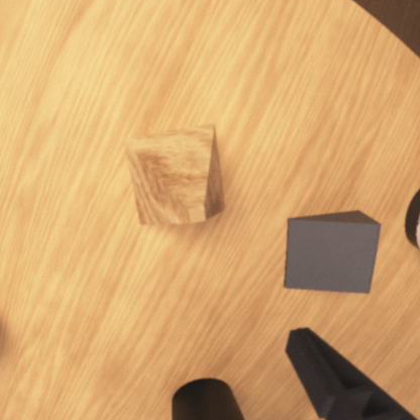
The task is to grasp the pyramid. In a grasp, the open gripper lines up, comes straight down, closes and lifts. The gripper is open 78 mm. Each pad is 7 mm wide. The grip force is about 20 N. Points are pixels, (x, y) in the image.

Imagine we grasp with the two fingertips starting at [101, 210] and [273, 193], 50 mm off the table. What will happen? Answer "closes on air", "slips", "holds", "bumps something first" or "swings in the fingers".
holds
